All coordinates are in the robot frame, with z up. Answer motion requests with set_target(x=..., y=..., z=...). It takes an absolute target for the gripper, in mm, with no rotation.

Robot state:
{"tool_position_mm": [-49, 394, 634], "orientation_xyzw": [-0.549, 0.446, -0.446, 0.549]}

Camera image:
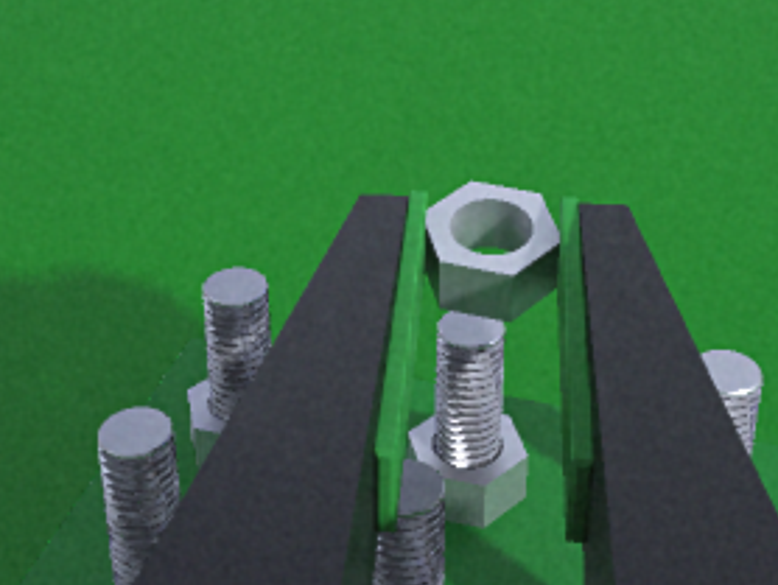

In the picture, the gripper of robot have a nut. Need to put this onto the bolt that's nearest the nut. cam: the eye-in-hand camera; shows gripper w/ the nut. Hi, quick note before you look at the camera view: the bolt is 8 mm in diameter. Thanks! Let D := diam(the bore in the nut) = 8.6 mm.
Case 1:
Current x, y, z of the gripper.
[-49, 394, 634]
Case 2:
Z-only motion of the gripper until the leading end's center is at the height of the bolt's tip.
set_target(x=-49, y=394, z=621)
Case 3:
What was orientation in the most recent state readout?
[-0.549, 0.446, -0.446, 0.549]
